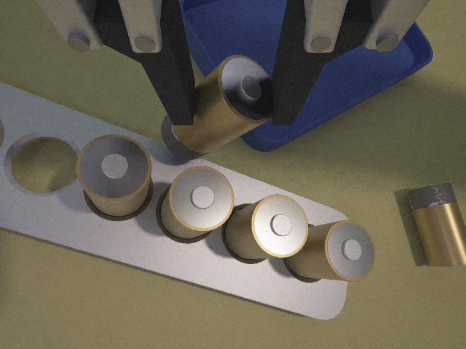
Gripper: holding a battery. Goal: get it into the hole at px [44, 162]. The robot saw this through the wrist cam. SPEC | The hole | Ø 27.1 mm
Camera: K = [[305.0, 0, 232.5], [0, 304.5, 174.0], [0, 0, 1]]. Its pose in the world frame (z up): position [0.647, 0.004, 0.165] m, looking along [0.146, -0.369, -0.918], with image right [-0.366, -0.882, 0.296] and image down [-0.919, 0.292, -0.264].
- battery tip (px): x=186, y=134
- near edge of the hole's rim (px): x=47, y=191
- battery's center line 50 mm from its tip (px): x=249, y=88
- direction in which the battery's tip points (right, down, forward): [-0.57, 0.22, 0.79]
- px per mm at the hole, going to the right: 2.5
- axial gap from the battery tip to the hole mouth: 13.5 mm
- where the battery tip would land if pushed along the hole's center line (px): x=182, y=144
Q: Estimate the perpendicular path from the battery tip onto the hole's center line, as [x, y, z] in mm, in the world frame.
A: [8.5, 63.0, 0.0]
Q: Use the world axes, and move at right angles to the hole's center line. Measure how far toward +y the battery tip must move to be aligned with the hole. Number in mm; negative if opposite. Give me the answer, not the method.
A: 63.0
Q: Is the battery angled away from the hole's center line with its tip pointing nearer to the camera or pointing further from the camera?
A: further
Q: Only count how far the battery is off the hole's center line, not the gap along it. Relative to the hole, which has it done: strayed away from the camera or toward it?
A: away
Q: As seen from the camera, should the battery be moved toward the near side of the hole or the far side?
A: near
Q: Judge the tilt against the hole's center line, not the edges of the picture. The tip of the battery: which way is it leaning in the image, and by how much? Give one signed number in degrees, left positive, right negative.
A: 16.7°
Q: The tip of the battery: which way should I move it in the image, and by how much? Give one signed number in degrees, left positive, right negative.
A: -16.7°
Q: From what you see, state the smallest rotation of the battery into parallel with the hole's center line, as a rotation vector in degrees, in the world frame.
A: [-16, 7, 0]
